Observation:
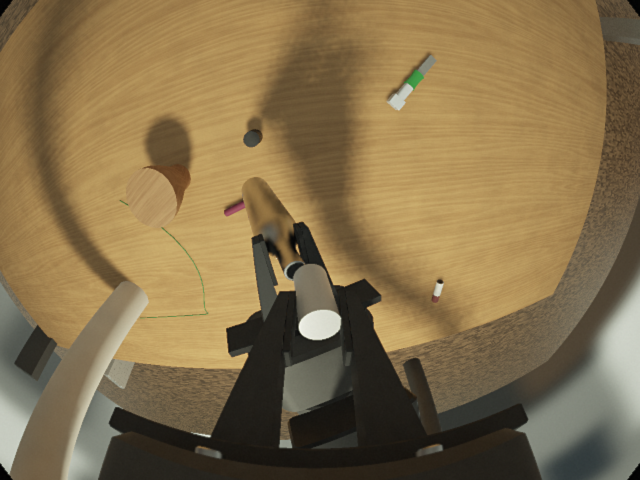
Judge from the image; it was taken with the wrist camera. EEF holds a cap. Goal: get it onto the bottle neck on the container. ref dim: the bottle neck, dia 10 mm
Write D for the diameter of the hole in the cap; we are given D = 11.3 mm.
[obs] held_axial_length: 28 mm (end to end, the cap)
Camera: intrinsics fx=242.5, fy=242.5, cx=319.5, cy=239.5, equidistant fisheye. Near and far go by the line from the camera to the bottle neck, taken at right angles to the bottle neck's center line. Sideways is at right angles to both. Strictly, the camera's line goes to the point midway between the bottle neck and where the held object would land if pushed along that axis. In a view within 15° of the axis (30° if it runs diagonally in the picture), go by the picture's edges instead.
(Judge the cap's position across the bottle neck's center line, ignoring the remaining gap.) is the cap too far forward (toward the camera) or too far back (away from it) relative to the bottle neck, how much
too far back, 4 mm
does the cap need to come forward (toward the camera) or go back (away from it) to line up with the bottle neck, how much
forward, 4 mm
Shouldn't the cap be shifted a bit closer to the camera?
Yes
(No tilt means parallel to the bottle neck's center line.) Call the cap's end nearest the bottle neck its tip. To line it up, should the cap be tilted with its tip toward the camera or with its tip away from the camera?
Tilt it 7° with its tip toward the camera.
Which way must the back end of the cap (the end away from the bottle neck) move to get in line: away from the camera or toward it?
Away from the camera
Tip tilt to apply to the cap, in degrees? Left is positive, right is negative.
+11°
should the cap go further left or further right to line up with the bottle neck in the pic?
further left
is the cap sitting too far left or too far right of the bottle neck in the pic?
too far right
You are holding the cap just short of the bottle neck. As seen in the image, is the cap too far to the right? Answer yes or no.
Yes
